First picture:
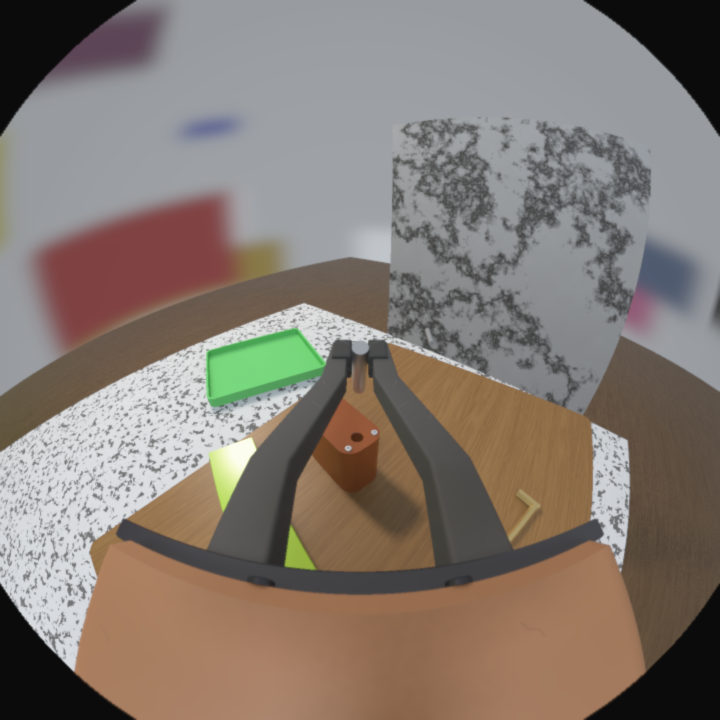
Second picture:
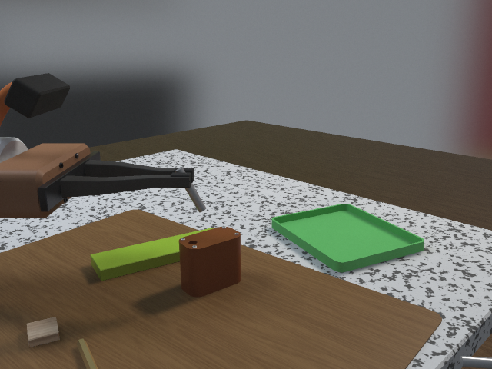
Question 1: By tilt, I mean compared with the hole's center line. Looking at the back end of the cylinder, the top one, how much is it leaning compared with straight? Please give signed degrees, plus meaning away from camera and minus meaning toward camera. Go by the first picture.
-27°
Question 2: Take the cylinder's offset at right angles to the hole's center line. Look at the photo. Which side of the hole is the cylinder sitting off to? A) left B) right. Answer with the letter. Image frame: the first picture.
B
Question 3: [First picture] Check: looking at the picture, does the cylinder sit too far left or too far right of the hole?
Too far right
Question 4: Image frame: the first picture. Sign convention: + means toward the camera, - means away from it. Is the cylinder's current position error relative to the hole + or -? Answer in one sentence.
The error is -.
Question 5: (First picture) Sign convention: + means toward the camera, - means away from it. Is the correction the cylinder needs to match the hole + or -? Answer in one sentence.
The correction is +.
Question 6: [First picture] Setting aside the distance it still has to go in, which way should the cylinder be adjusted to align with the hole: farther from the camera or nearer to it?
Nearer
